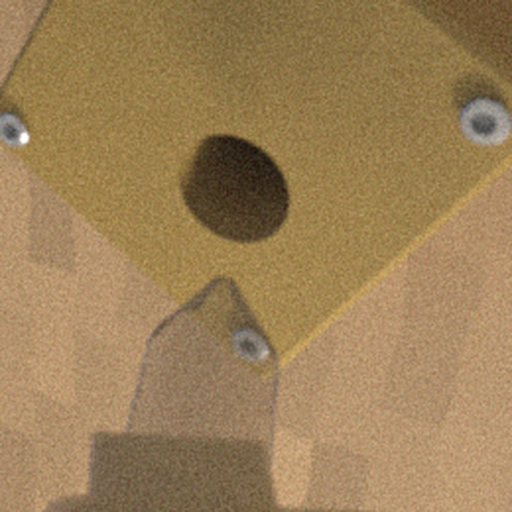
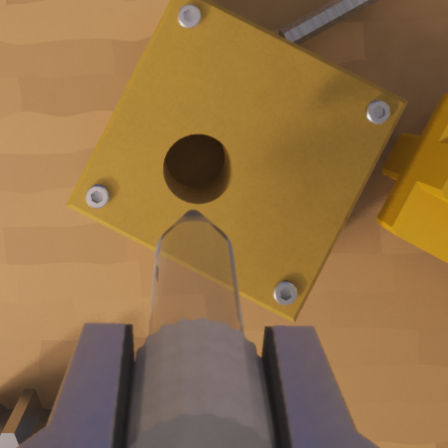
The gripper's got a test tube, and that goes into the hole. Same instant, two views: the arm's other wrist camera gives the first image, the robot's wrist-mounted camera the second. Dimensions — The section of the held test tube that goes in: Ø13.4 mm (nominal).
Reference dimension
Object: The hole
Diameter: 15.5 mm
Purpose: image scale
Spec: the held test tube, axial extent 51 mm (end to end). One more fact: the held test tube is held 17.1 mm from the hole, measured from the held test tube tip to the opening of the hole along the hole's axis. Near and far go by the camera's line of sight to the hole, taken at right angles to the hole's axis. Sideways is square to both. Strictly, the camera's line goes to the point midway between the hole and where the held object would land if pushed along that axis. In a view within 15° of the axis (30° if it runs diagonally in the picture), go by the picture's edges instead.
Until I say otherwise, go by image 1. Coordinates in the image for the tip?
x=223, y=288
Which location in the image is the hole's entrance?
x=232, y=189
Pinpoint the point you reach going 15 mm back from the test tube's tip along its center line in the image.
x=208, y=382
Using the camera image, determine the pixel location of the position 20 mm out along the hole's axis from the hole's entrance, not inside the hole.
x=158, y=268
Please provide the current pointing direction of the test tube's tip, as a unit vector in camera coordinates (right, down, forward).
[0.20, -0.47, 0.86]
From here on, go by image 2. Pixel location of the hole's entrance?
x=198, y=169
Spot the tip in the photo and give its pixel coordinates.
x=193, y=217
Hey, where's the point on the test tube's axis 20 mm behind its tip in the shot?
x=195, y=285
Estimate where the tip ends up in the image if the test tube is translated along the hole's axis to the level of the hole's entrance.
x=190, y=200
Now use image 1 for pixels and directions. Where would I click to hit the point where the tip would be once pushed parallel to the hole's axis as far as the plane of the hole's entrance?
x=280, y=217
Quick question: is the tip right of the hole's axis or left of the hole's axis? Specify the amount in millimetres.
6.8 mm right
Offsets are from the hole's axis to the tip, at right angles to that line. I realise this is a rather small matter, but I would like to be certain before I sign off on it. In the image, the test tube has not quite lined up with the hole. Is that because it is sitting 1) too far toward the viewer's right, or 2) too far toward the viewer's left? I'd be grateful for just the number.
1
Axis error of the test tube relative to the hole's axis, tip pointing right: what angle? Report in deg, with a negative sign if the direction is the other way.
-17
